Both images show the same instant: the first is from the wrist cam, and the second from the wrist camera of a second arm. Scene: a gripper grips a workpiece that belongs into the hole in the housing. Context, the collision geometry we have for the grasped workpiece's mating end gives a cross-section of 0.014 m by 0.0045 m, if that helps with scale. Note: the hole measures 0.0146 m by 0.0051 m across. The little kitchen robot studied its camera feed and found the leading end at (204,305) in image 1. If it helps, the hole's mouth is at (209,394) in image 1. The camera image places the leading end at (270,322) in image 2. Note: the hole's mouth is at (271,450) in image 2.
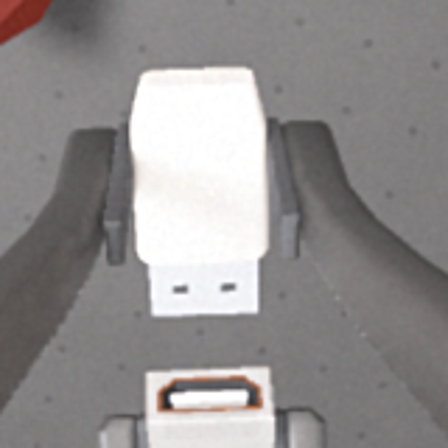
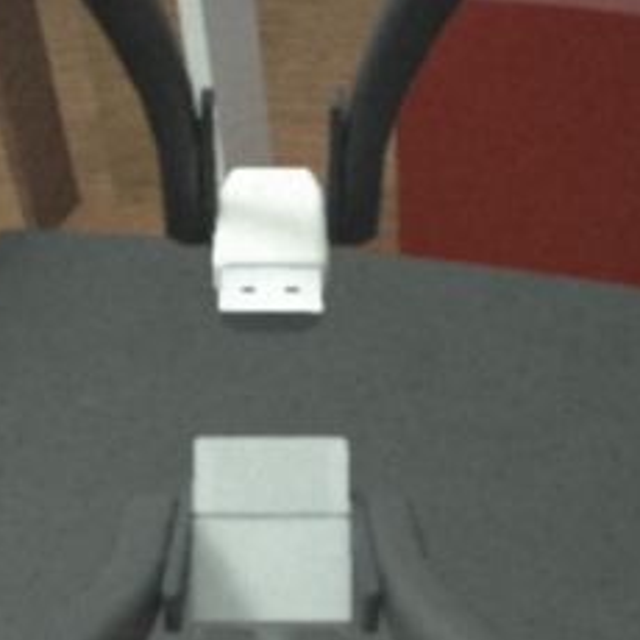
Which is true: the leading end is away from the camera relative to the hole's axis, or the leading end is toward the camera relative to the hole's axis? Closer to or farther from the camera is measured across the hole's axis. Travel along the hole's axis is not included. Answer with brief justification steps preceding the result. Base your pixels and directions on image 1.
Image 1: leading end at (204,305), hole at (209,394)
Image 2: leading end at (270,322), hole at (271,450)
Let g be the gap along the axis, d the offset away from image 1's camera, and s the offset to the right in image 1
s ≈ -0.1 mm
In image 1 it looks 12.1 mm out along the axis: 0.54 g + 0.84 d = 12.1
In image 2 it looks 18.0 mm out along the axis: 0.94 g - 0.35 d = 18.0
Solving: g = 19.8 mm, d = 1.7 mm
Answer: away
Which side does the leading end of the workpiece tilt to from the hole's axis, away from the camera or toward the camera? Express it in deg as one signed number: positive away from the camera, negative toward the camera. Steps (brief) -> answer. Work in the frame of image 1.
If it were straight, the workpiece would be seen about 38° from end-on
It's seen about 56° from end-on
Its back end leans 56 - 38 = 18° away from the camera, so its leading end points toward the camera
Answer: -18
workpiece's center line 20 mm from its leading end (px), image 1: (200,173)
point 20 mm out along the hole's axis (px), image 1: (205,313)
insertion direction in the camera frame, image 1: [0.04, 0.73, 0.69]
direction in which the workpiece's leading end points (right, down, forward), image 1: [0.04, 0.90, 0.43]
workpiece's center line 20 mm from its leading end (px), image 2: (271,232)
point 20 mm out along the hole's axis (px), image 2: (270,315)
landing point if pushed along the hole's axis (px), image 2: (270,454)
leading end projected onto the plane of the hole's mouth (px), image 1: (208,385)
